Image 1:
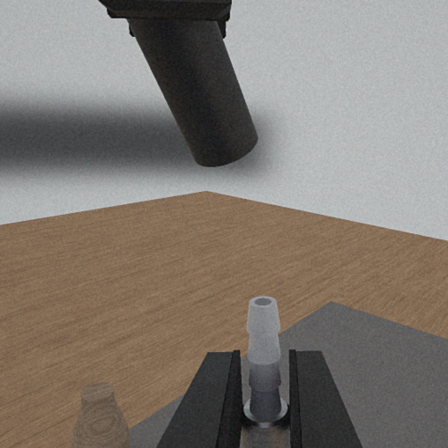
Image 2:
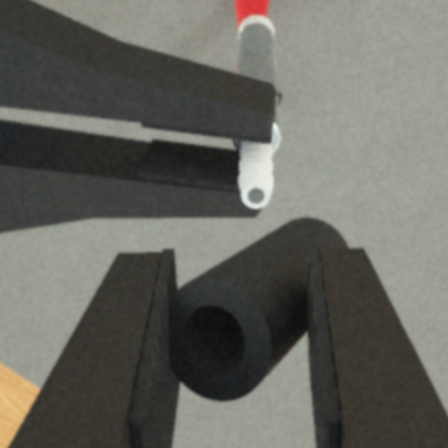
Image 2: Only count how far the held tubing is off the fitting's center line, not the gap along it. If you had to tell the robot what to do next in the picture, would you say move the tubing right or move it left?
I'd say move it left.

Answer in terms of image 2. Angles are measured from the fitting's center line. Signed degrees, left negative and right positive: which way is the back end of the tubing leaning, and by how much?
-19.8°

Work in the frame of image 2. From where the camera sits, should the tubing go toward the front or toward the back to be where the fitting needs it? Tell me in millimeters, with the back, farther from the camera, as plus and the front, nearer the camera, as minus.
+4.8 mm

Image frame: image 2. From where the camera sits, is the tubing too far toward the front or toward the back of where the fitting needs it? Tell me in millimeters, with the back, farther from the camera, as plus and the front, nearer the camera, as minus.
-4.8 mm

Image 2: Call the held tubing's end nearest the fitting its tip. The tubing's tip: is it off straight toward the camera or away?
Away, by 20.9°.

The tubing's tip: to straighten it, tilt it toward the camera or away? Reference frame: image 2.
Toward, by 20.9°.

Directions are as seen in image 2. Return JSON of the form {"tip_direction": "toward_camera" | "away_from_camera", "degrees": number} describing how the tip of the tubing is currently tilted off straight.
{"tip_direction": "away_from_camera", "degrees": 20.9}
